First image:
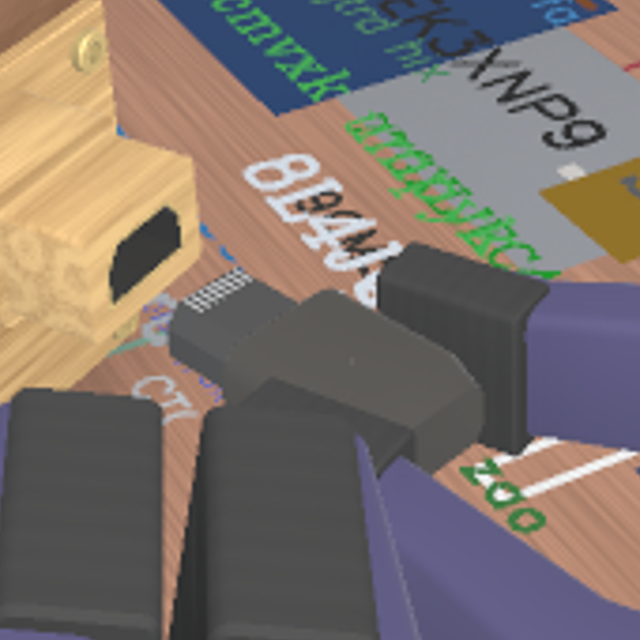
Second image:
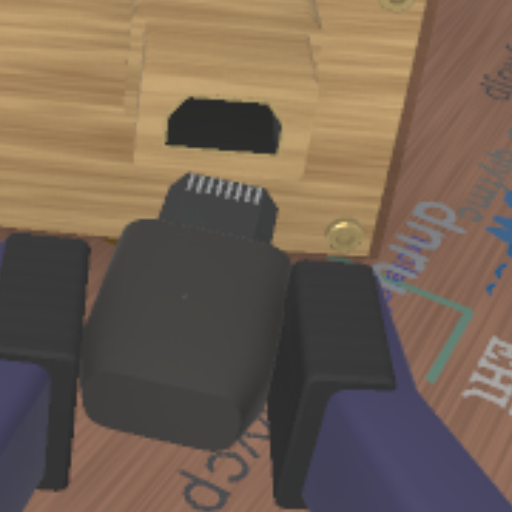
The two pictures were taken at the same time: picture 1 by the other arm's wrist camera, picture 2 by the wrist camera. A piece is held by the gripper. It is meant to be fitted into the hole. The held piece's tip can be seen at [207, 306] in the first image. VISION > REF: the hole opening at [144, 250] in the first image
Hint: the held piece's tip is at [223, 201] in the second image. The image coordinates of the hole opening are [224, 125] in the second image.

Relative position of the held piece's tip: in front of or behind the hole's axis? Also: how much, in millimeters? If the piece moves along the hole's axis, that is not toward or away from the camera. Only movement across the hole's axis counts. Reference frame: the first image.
Behind, 4.2 mm

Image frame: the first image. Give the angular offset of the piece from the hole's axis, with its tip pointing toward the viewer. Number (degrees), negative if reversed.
-7

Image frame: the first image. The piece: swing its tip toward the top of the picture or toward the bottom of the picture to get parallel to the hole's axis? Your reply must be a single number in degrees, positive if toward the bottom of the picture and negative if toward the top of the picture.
9

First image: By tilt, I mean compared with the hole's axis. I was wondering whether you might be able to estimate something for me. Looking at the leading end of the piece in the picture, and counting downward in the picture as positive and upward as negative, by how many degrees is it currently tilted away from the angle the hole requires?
-9°
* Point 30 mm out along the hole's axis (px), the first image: [336, 316]
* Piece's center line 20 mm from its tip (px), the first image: [317, 371]
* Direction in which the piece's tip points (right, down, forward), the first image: [-0.68, -0.31, 0.67]
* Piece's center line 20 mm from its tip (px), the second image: [195, 297]
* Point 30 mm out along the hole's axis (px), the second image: [232, 262]
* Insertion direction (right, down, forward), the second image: [0.00, -0.47, 0.88]
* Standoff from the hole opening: 9.5 mm
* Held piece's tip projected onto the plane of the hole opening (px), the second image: [221, 161]
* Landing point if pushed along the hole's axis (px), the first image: [149, 285]

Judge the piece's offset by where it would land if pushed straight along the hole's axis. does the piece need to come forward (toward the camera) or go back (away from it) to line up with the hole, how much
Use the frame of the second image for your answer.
forward, 5.9 mm
